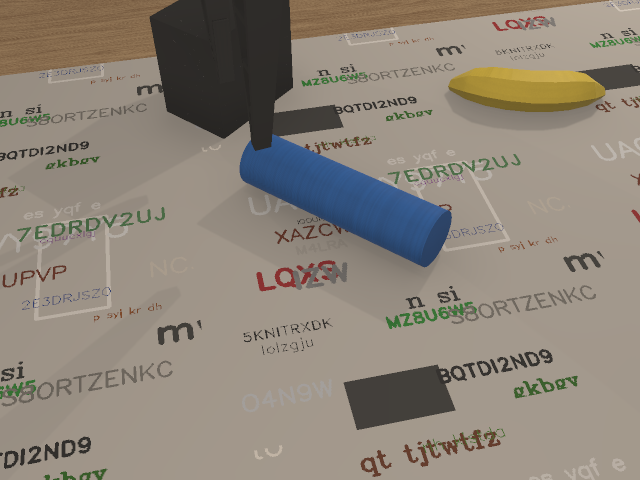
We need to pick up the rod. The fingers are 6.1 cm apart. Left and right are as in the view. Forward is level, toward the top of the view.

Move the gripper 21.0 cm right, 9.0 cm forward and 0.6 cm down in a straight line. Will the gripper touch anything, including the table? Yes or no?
No
